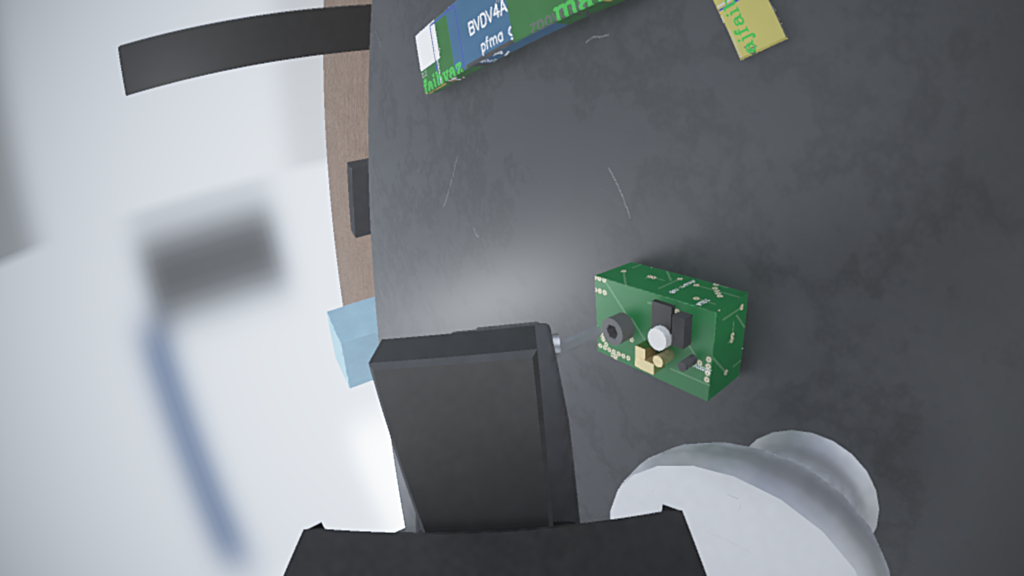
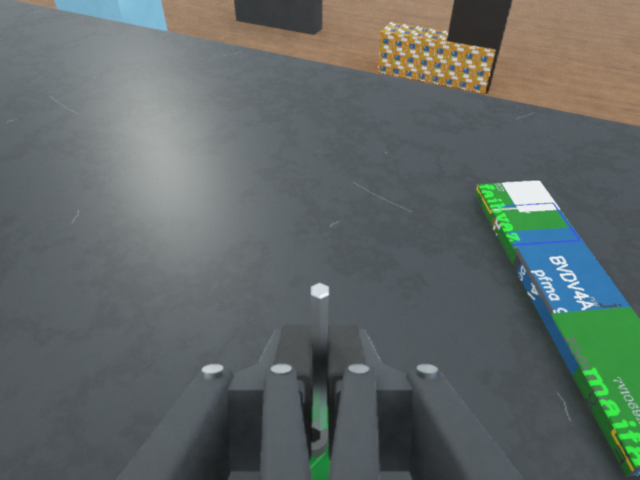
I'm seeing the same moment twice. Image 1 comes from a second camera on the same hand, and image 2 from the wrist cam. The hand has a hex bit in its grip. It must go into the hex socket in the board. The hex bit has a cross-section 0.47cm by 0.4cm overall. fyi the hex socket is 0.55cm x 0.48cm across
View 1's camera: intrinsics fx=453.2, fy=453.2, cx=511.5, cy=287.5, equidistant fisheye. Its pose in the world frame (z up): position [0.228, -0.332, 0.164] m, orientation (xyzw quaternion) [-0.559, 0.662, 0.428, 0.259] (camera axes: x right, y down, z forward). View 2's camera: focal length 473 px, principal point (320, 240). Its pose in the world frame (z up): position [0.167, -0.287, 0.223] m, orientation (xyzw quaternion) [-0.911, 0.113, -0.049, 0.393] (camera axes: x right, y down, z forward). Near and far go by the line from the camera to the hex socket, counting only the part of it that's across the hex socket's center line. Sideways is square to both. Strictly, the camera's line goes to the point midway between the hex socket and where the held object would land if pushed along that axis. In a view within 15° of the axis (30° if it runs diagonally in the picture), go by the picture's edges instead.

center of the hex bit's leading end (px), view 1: (598, 331)
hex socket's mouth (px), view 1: (611, 332)
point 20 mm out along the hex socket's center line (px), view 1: (569, 352)
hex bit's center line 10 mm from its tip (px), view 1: (576, 341)
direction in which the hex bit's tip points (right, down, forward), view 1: [0.81, -0.28, 0.51]
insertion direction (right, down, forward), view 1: [0.82, -0.28, 0.50]
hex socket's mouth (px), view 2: (313, 434)
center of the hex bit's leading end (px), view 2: (320, 424)
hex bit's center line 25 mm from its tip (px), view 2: (320, 387)
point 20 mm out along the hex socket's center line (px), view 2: (312, 406)
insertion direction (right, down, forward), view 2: [0.00, 0.73, 0.69]
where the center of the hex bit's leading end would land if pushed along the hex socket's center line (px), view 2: (320, 432)
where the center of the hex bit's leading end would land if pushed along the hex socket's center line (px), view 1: (610, 325)
